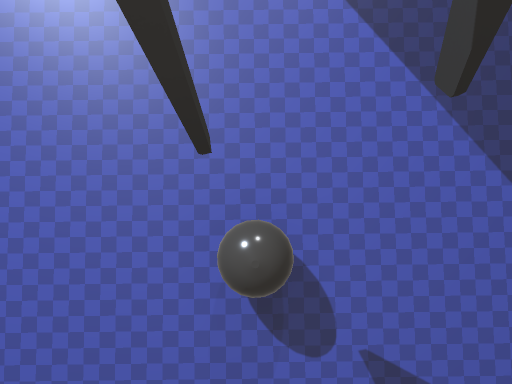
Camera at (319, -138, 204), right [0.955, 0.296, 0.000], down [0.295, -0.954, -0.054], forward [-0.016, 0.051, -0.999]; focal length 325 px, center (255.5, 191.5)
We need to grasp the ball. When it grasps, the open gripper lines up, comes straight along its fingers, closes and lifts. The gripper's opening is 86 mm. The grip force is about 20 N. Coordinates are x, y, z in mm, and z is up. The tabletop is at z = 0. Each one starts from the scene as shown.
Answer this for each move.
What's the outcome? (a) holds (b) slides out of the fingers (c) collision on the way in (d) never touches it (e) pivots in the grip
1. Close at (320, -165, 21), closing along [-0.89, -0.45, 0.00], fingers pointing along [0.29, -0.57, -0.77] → a
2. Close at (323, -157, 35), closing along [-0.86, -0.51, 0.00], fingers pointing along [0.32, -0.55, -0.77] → b
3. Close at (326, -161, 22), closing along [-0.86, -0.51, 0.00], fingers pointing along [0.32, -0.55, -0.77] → a
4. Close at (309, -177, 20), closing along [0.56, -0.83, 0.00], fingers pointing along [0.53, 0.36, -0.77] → b
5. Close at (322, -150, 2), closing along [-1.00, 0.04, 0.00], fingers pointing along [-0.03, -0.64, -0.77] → c
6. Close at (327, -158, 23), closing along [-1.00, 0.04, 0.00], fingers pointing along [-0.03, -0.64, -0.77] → a
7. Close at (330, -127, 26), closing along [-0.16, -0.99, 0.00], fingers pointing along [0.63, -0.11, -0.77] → c
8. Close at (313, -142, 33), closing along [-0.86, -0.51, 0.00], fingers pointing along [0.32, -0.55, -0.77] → d
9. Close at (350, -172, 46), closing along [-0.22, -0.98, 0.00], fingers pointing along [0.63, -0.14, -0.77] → d
